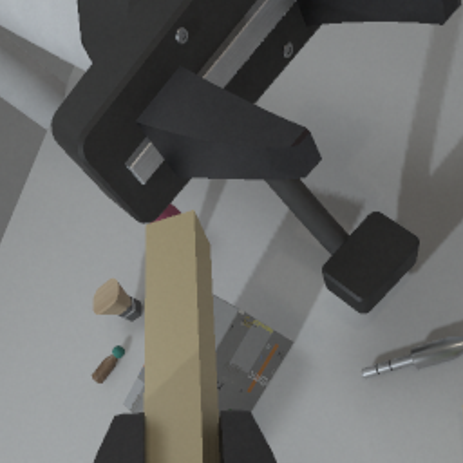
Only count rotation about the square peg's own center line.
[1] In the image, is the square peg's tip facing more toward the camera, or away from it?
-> Away
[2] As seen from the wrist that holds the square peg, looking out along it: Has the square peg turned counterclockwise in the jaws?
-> Yes
